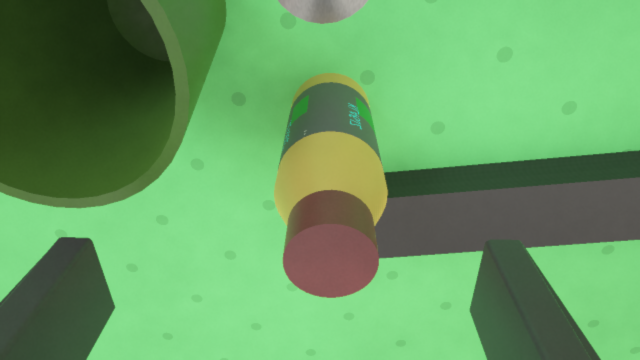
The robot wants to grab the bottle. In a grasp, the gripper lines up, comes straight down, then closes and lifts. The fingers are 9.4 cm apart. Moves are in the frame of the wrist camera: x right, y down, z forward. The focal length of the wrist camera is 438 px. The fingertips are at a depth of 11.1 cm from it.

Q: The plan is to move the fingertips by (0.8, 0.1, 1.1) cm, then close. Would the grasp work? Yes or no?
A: No
